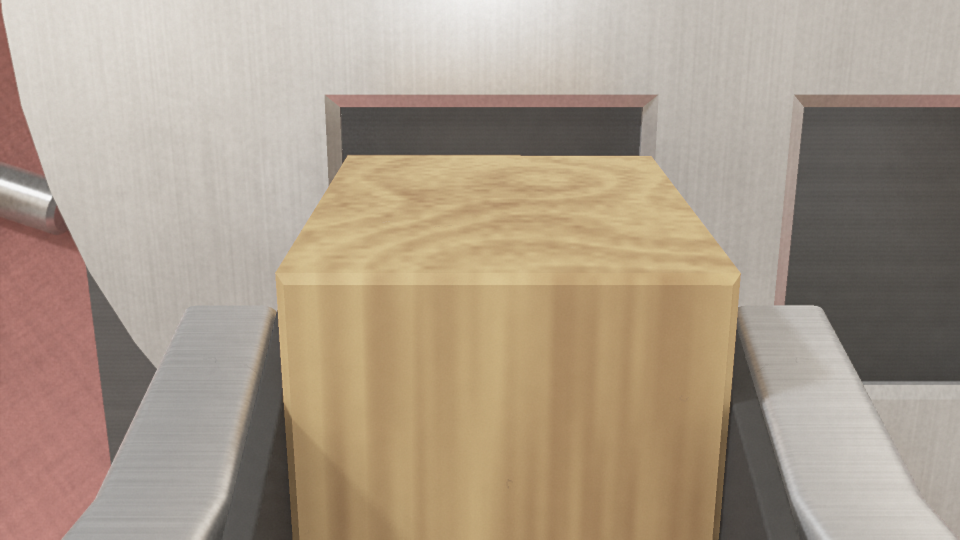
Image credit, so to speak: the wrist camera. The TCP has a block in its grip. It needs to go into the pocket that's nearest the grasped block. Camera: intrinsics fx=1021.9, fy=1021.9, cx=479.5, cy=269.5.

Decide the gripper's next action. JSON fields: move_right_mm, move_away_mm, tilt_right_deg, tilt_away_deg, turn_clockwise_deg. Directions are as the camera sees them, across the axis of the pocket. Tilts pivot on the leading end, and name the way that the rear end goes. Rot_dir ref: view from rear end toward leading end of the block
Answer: {"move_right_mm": -0.8, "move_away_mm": 0.7, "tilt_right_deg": 0, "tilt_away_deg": 0, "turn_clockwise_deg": 0}

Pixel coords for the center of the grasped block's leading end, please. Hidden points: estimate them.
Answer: (498, 296)

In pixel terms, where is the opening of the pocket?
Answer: (490, 254)

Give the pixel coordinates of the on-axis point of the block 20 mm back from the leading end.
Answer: (500, 355)

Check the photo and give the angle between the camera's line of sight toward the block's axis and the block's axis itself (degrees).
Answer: 20

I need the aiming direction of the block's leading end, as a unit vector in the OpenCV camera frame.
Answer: [0.00, -0.31, 0.95]

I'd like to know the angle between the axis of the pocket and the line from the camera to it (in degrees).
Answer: 17

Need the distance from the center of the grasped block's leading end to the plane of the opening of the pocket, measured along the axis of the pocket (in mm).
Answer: 21

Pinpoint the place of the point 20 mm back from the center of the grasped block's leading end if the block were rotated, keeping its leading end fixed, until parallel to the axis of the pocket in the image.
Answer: (501, 355)

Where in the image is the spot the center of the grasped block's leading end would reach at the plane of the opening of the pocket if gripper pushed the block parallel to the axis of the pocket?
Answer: (496, 249)
